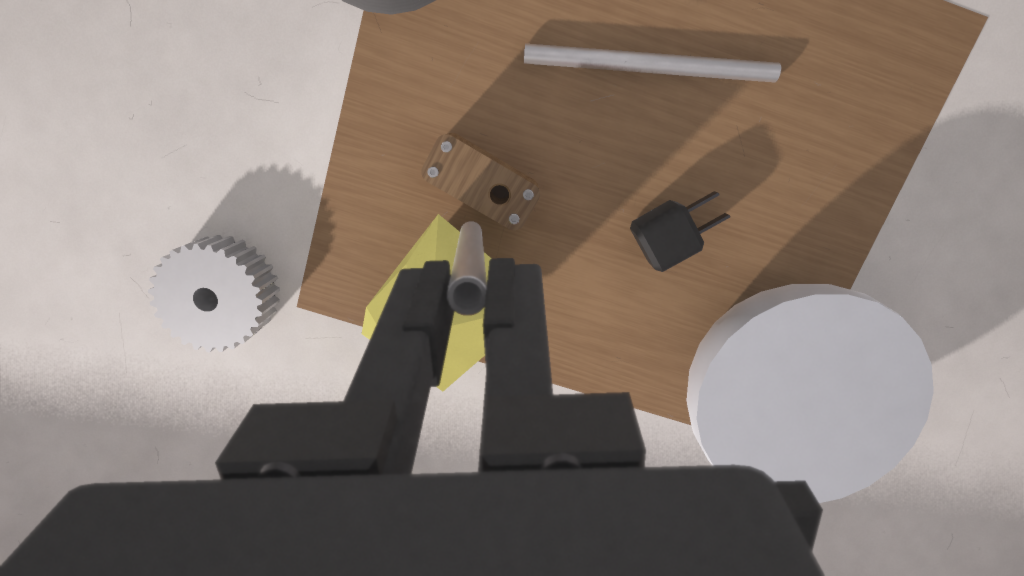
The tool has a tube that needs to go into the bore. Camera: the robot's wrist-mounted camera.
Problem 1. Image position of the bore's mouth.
[499, 195]
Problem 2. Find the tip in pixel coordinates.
[471, 232]
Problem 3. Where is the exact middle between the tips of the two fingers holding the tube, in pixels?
[471, 286]
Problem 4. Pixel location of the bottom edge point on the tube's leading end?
[471, 242]
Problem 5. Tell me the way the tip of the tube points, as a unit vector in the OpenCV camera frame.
[-0.06, -0.22, 0.97]
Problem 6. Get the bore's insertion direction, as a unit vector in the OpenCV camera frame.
[0.01, -0.29, 0.96]
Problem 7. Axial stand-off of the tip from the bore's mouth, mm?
Can't tell exactly when looking along the axis: roughly 22 to 51 mm. A side view would help.
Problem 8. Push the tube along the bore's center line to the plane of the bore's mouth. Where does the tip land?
[477, 217]
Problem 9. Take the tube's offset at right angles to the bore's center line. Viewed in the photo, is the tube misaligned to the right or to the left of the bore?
Left
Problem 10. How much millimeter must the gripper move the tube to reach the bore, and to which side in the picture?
10.7 mm to the right
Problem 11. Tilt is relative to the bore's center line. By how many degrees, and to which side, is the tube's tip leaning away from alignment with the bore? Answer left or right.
4 degrees, left
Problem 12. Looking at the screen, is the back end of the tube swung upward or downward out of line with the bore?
upward
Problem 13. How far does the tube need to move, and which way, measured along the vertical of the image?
10.7 mm toward the top
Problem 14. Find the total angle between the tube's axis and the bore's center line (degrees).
6 deg
